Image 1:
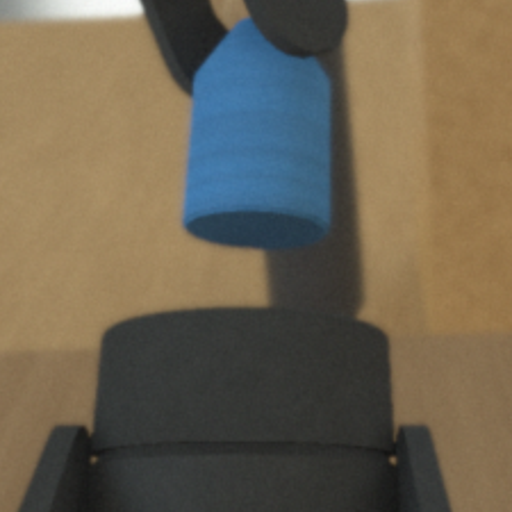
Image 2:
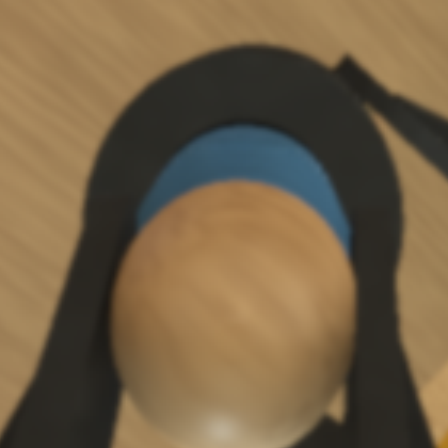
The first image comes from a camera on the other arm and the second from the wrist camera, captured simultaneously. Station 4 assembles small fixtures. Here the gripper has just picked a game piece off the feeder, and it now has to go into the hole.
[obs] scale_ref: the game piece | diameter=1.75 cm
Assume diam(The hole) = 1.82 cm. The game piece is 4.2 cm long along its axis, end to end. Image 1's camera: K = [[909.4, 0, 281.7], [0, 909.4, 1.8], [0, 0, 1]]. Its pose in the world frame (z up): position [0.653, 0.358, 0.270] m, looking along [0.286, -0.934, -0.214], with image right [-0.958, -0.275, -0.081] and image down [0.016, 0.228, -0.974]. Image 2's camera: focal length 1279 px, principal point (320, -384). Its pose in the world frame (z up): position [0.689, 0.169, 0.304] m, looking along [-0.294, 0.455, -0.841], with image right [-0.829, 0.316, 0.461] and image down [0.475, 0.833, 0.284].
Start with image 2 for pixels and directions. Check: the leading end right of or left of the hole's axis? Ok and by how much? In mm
right, 0.5 mm
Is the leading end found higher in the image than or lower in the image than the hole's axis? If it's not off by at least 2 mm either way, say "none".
none
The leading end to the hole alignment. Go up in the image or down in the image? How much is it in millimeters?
down, 0.7 mm
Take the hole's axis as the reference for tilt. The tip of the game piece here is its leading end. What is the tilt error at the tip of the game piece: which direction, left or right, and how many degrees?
Left, 2°
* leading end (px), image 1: (255, 231)
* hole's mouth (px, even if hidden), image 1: (246, 338)
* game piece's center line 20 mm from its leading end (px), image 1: (262, 77)
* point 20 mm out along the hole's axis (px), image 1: (249, 167)
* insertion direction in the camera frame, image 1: [0.00, 0.86, -0.52]
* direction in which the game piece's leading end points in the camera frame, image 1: [-0.03, 0.87, -0.50]
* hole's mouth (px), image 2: (242, 219)
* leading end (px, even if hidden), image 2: (242, 231)
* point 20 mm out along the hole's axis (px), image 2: (231, 256)
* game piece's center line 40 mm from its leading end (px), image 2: (233, 337)
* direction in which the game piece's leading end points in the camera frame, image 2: [-0.04, 0.30, 0.95]
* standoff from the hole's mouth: 12.0 mm
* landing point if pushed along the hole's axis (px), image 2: (248, 211)
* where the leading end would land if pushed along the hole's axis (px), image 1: (254, 338)
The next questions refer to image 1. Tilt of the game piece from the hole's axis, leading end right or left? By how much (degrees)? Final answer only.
left, 2°
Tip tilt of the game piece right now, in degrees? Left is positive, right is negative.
+2°
